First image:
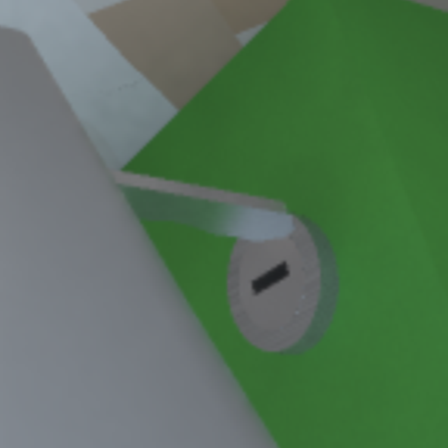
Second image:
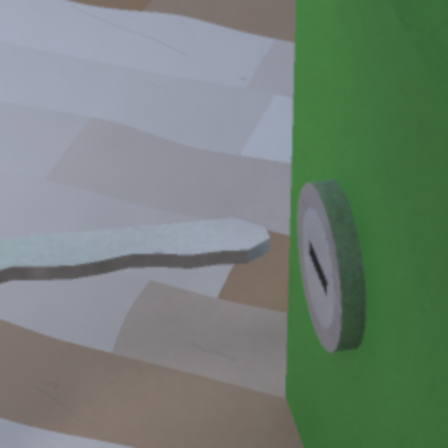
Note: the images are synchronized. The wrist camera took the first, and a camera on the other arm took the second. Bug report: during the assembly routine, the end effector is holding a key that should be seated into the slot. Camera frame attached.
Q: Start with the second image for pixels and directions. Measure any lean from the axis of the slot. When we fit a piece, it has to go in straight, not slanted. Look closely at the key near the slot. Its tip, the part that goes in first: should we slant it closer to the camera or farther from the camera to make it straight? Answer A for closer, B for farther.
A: A
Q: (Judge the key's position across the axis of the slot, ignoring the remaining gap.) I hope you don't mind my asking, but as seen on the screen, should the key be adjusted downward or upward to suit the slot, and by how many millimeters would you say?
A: Downward, 3.9 mm
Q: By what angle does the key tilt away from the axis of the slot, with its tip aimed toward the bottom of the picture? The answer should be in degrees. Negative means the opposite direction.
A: 3
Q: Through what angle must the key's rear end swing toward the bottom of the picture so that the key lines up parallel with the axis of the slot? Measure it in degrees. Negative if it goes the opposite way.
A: 3
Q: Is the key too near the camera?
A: No
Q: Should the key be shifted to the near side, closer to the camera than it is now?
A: Yes
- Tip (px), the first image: (287, 226)
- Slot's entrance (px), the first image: (270, 278)
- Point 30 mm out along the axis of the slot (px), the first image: (70, 234)
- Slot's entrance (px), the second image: (318, 267)
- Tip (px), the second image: (267, 239)
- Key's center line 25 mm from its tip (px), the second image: (50, 259)
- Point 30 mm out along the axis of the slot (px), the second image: (48, 306)
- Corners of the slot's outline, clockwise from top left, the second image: (309, 239), (327, 281), (327, 297), (309, 254)
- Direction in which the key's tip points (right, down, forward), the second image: [0.99, -0.09, 0.14]
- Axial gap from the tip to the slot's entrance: 0.35 cm
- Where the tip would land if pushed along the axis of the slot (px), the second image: (296, 235)
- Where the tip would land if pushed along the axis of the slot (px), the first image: (310, 231)
